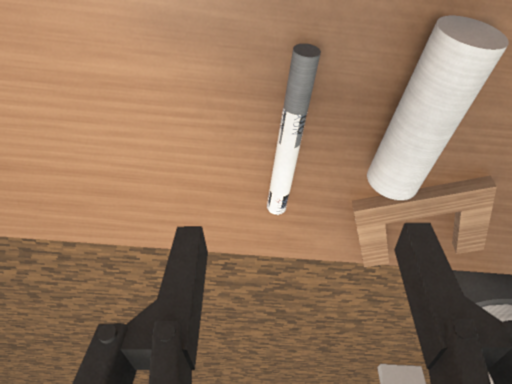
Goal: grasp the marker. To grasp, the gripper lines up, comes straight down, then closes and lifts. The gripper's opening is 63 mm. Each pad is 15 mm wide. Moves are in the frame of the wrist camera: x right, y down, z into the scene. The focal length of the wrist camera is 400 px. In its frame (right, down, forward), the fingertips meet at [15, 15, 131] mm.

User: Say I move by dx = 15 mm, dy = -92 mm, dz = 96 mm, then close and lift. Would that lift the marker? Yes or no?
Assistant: No

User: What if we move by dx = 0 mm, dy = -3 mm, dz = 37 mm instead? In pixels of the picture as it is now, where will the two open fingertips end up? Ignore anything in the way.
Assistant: [216, 223] and [367, 221]

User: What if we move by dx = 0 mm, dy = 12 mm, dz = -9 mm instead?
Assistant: [201, 283] and [409, 280]
